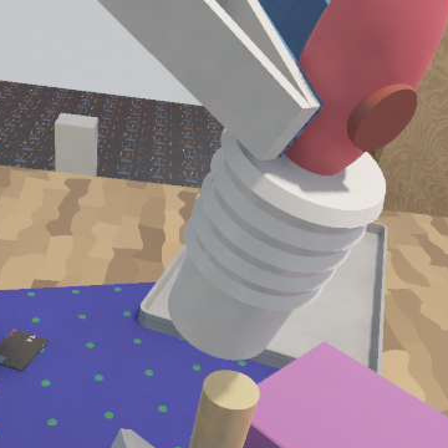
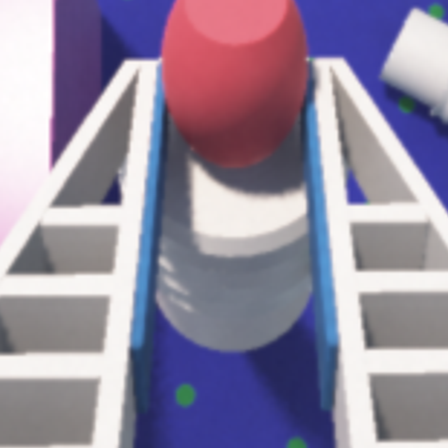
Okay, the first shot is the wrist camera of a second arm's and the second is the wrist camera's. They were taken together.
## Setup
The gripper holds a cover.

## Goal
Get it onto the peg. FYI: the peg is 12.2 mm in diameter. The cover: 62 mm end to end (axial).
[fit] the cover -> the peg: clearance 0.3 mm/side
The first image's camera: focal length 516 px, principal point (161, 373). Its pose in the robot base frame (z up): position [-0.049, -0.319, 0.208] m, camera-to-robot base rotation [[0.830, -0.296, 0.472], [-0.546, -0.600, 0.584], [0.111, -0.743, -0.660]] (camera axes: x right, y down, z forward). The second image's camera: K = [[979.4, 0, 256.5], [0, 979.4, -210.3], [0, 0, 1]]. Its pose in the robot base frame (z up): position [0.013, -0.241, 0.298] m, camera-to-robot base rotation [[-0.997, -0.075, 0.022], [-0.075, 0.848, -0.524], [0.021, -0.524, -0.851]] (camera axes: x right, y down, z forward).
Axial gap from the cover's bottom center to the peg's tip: 13 mm
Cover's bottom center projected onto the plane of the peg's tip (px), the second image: (233, 272)
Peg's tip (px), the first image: (231, 389)
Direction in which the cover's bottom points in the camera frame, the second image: [-0.02, 0.74, 0.68]
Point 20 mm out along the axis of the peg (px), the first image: (252, 312)
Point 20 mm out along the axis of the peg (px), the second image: (244, 186)
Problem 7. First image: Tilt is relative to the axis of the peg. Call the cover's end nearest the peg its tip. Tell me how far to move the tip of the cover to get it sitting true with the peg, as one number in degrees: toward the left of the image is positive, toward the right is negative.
-12.4°
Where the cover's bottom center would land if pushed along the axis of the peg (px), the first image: (209, 363)
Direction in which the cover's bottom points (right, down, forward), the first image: [-0.27, 0.56, 0.78]
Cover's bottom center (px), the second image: (233, 262)
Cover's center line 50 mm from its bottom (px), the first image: (358, 69)
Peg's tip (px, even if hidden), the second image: (243, 209)
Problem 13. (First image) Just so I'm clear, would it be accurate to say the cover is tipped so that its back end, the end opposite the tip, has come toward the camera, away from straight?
Yes
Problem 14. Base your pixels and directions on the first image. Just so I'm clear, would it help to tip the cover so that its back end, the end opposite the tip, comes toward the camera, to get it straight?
No
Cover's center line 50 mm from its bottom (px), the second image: (235, 65)
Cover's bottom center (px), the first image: (220, 315)
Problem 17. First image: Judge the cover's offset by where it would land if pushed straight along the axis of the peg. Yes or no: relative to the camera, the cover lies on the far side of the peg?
Yes
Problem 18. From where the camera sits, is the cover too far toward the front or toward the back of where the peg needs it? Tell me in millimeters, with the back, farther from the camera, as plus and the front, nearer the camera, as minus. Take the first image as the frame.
+7 mm
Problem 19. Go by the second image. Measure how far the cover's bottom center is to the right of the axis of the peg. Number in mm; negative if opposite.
-1
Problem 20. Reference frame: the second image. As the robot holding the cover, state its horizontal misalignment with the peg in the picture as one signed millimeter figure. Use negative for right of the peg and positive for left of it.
+1 mm
